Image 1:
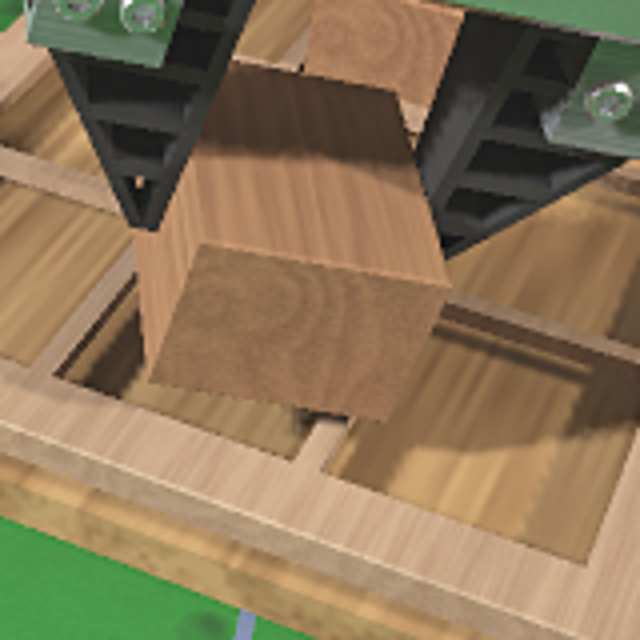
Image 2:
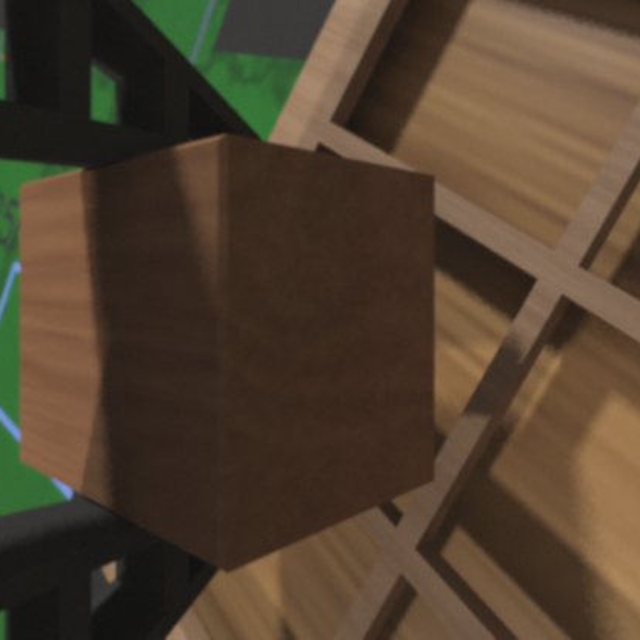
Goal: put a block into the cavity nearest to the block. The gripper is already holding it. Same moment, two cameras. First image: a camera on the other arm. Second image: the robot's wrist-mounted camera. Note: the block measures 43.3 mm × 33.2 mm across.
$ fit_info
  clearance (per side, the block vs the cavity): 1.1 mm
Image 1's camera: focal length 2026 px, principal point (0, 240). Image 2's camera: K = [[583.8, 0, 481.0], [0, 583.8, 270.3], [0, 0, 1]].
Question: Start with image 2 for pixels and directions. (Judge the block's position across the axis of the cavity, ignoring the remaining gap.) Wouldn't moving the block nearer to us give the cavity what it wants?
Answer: Yes
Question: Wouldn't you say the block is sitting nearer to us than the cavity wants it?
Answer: No
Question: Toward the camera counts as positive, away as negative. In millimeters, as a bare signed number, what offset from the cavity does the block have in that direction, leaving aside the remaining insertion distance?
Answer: -1
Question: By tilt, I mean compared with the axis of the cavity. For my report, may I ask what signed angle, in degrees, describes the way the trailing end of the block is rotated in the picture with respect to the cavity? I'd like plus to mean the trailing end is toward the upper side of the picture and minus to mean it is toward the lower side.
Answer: -10°
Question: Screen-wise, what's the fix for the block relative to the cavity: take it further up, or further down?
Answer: Take it further up on the screen.
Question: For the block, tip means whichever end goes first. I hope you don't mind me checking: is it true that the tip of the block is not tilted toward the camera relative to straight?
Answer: No
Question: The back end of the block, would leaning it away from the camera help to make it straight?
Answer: No
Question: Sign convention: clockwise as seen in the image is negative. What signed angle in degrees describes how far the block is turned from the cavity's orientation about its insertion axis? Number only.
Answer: 28
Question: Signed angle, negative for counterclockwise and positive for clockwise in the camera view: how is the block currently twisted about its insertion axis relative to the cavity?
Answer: -28°
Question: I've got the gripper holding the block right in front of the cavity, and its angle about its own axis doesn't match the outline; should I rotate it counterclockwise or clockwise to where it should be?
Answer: Rotate it 28° clockwise.
